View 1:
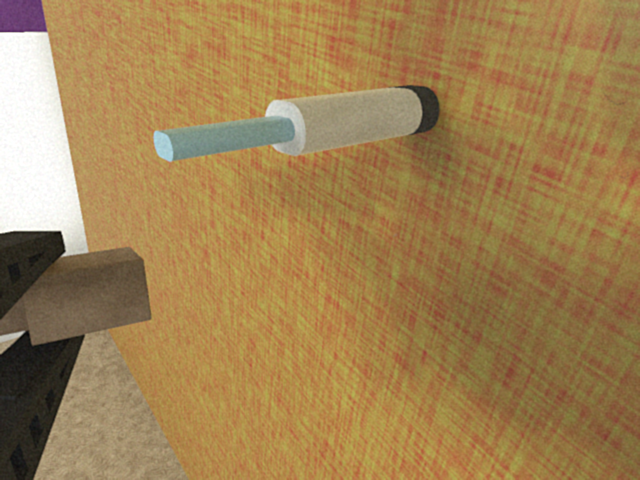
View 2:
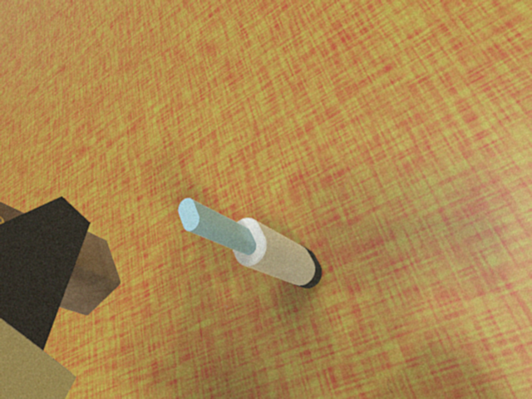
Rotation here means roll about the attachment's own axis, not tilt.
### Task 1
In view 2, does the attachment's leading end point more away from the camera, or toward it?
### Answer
Away
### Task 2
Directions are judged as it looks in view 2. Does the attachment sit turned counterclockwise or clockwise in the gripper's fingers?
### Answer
Counterclockwise
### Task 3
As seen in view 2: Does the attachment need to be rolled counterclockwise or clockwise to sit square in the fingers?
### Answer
Clockwise
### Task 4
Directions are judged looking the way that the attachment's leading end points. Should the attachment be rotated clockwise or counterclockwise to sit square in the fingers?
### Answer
Clockwise
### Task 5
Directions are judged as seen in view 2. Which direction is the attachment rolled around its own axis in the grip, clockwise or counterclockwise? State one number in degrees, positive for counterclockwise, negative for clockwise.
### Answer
13
